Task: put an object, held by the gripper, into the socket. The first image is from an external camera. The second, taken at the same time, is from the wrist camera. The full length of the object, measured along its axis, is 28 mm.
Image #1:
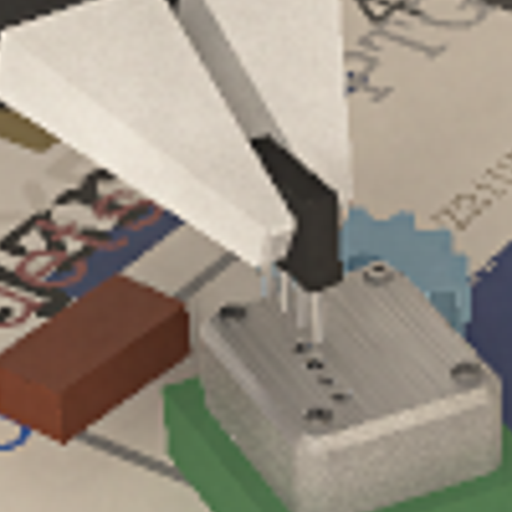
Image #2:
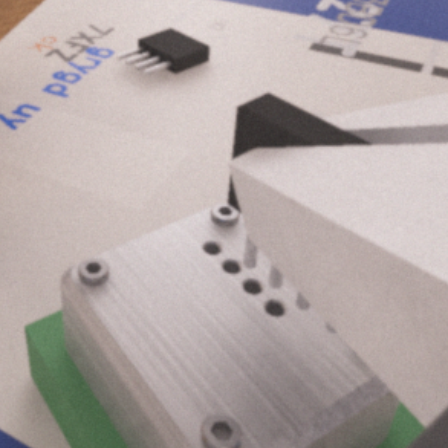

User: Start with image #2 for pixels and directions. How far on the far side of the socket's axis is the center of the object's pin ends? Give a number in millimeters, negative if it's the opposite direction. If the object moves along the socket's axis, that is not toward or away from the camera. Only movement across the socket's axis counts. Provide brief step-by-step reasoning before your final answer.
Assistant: Image #2: bottom at (288, 294), socket at (242, 276)
Image #1: bottom at (294, 316), socket at (321, 370)
Let g be the gap along the axis, d the offset away from image #2's camera, and s the offset to the right in image #2
s ≈ 7.2 mm
In image #2 it looks -1.3 mm out along the axis: 0.71 g + 0.7 d - 0.03 s = -1.3
In image #1 it looks 8.9 mm out along the axis: 0.82 g - 0.53 d + 0.23 s = 8.9
Solving: g = 4.7 mm, d = -6.3 mm
Final answer: -6.3
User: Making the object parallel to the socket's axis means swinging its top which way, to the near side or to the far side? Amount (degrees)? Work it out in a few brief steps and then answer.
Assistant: Bottom at (288, 294)
20 mm back along its center line: (309, 184)
If it were straight, that would be at (309, 184)
The difference has a component of 0.0 px to the near side
At about 4.61 px/mm, that's 0.0 / 4.61 = 0.0 mm
Its top leans asin(0.0 / 20) = 0° that way
Final answer: 0°
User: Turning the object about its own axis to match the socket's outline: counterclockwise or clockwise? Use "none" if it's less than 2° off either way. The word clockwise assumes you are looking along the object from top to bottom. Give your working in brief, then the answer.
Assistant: Across its bottom, its midline runs from (245, 261) to (338, 331)
Matched to the socket, that would run from (249, 258) to (333, 334)
So it's rolled about 6° counterclockwise
Final answer: Clockwise
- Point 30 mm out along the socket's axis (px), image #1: (313, 213)
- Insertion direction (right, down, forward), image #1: [0.00, 0.73, 0.69]
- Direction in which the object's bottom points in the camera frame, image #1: [0.00, 0.73, 0.69]
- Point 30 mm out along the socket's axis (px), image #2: (262, 116)
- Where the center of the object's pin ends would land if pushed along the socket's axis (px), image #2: (284, 316)
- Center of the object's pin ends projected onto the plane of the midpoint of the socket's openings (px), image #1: (295, 341)
